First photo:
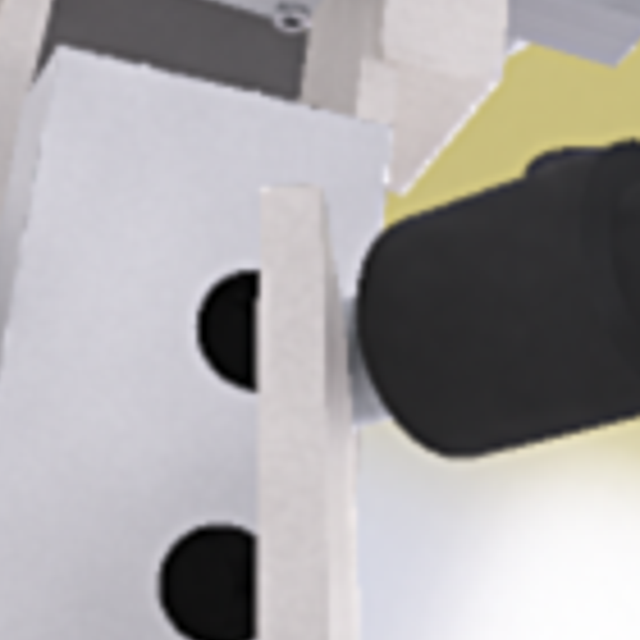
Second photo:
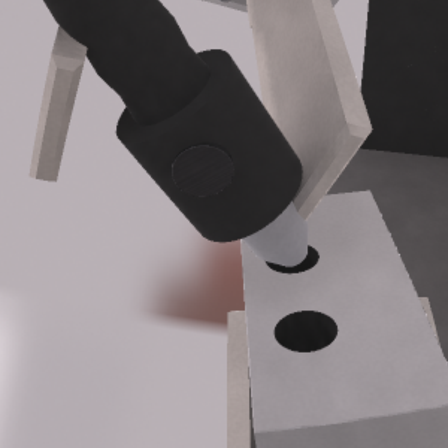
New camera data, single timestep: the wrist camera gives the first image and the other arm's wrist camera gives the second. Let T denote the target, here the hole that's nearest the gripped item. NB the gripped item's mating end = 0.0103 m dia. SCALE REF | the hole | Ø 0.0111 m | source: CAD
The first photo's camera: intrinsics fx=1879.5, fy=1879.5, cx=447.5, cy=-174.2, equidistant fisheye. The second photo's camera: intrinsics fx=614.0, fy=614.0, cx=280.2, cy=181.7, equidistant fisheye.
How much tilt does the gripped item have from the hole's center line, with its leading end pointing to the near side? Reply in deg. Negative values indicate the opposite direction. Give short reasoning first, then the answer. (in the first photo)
Leading end at (297, 378)
30 mm back along its center line: (592, 292)
If it were straight, that would be at (434, 320)
The difference has a component of 175.2 px to the far side
At about 13.09 px/mm, that's 175.2 / 13.09 = 13.4 mm
Its tail end leans asin(13.4 / 30) = 27° that way, so its leading end points to the near side
Final answer: 27

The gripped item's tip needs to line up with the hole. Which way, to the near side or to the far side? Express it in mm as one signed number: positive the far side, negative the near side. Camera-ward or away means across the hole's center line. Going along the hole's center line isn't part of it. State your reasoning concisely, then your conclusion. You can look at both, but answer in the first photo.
The first photo: leading end at (297, 378), hole at (256, 330)
The second photo: leading end at (294, 254), hole at (305, 330)
Let g be the gap along the axis, d the offset away from the first photo's camera, and s the offset downward in the first photo
s ≈ 5.1 mm
In the first photo it looks 1.1 mm out along the axis: 0.32 g + 0.95 d - 0.05 s = 1.1
In the second photo it looks 13.0 mm out along the axis: 0.75 g - 0.42 d + 0.51 s = 13.0
Solving: g = 12.3 mm, d = -2.7 mm
Final answer: 2.7
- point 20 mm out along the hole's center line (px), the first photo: (329, 292)
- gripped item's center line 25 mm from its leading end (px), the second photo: (215, 151)
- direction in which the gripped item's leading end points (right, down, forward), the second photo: [0.47, 0.67, 0.57]
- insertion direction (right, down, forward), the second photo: [0.07, 0.89, 0.46]
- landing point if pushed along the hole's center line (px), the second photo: (298, 310)
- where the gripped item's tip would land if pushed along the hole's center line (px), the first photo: (255, 395)
